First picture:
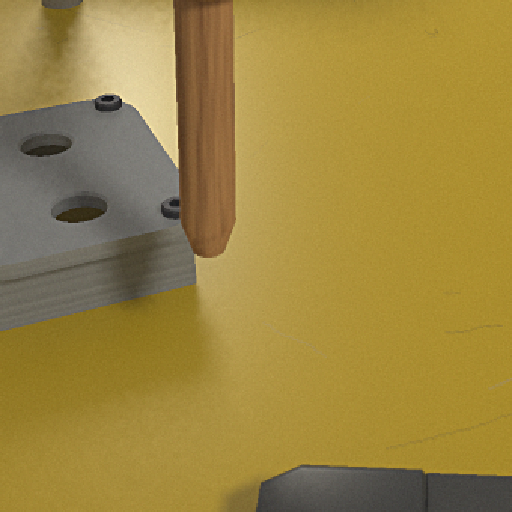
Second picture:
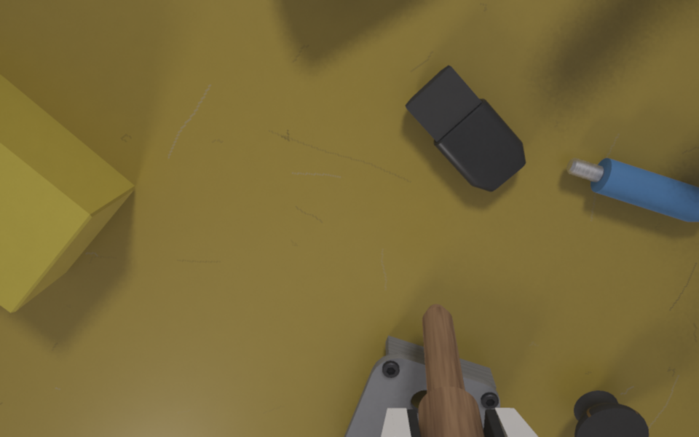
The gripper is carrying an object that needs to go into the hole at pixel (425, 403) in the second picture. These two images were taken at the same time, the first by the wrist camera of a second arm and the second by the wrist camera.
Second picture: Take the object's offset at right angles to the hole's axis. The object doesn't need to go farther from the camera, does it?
Yes, it does.

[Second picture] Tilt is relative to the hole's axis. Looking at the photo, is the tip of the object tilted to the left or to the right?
To the right.

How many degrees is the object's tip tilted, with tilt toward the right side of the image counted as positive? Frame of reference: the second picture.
2°

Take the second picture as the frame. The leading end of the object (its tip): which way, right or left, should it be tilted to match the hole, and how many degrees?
Left, 2°

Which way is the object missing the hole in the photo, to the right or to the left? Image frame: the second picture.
It's missing it to the right.

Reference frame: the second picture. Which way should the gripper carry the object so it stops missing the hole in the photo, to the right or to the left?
It should carry it to the left.

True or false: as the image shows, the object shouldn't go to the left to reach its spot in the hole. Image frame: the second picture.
False
